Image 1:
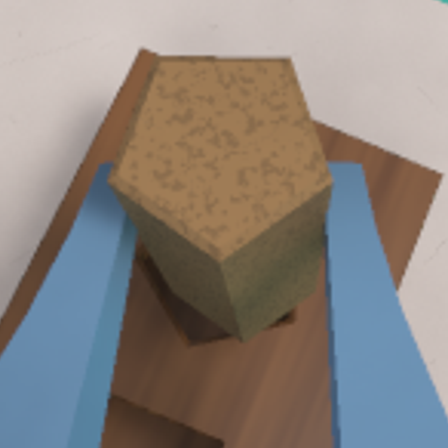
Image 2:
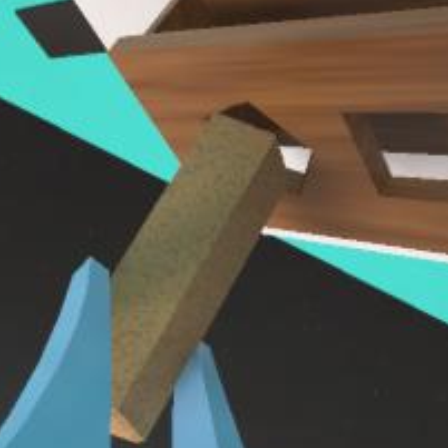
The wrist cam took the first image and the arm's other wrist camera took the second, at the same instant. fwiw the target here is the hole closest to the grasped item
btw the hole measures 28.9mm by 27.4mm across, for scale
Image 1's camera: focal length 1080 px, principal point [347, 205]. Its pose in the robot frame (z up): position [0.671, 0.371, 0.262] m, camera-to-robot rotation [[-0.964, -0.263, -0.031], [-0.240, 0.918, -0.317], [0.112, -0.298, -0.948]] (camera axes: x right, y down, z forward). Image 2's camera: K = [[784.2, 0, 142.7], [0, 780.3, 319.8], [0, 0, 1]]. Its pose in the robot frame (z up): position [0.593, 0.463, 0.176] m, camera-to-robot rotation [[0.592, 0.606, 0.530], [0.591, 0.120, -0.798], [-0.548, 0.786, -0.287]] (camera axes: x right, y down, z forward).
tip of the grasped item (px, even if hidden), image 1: [244, 269]
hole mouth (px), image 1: [225, 262]
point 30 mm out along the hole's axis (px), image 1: [225, 213]
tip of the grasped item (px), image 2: [245, 148]
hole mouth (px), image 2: [257, 149]
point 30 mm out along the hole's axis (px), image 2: [191, 244]
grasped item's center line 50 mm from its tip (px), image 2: [141, 323]
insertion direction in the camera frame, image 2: [0.55, -0.79, 0.29]
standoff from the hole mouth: 4 mm
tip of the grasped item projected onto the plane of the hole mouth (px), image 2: [252, 137]
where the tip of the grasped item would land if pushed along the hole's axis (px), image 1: [244, 274]
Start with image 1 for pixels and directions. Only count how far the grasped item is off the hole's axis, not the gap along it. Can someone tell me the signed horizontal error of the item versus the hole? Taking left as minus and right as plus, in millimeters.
+3 mm
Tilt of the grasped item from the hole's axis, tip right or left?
right
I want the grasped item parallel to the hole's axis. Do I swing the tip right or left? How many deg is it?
left, 3 degrees
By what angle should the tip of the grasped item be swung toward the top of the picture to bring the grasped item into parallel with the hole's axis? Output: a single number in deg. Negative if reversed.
-3
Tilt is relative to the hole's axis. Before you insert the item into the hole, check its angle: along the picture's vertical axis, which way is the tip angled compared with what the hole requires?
Up
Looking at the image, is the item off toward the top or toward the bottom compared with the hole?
It's off toward the bottom of the image.
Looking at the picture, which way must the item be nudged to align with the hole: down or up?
Up
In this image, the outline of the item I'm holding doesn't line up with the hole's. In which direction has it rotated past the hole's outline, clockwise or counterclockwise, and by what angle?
Counterclockwise, 23°.
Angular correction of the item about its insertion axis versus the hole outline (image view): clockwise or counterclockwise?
clockwise
